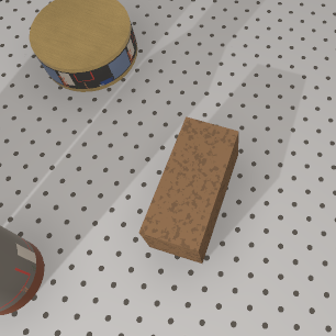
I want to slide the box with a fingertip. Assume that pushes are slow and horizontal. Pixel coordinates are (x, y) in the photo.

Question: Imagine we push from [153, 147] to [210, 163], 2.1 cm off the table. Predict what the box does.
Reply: It slides, and turns clockwise by about 40° (seen from above).
